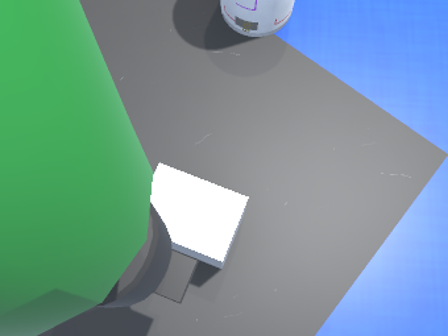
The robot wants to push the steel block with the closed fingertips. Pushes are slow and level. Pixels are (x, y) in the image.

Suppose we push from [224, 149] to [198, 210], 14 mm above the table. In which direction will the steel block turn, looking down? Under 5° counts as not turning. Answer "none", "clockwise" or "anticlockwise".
none
